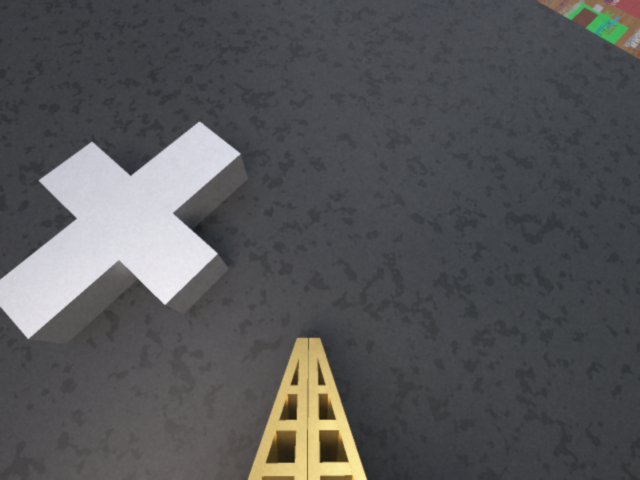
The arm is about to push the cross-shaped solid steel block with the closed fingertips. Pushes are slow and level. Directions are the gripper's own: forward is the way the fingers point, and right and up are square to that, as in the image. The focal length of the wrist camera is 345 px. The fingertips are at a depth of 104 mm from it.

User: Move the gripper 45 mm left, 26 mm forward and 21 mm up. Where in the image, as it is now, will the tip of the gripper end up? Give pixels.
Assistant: (174, 252)

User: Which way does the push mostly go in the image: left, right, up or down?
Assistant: left

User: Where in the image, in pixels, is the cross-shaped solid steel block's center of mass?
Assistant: (136, 226)

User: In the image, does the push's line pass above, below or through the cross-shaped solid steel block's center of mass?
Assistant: Through it

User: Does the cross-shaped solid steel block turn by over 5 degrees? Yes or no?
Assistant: No
